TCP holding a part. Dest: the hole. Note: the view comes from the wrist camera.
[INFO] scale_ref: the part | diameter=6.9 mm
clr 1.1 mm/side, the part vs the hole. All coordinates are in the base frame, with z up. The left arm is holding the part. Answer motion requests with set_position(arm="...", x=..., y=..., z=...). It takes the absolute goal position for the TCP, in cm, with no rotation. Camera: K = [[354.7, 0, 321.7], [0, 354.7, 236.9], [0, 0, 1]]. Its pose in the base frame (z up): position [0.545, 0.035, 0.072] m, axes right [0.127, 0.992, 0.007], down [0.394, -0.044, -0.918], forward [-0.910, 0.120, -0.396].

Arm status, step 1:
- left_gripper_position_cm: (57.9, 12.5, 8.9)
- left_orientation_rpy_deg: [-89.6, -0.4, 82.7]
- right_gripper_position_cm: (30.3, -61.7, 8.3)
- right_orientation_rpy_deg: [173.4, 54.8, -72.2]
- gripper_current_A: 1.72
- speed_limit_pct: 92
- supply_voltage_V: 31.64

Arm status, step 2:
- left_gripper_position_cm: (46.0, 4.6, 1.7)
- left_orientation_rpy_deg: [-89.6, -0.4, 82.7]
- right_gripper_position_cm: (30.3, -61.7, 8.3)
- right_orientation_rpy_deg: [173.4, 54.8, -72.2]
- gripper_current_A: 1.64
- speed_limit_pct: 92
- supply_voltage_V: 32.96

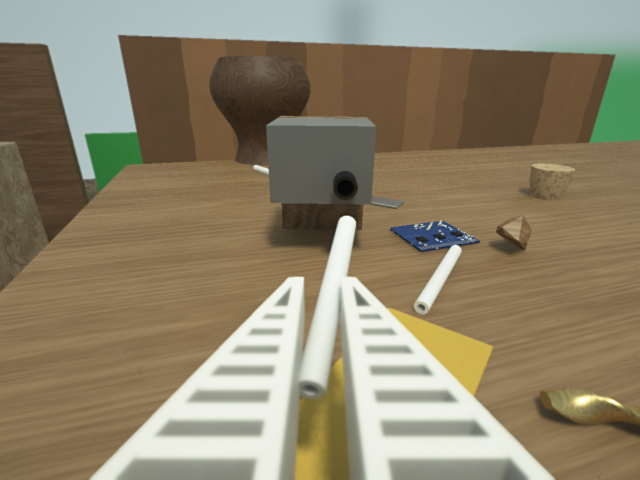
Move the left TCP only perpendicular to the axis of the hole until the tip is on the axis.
set_position(arm="left", x=46.0, y=4.7, z=1.6)
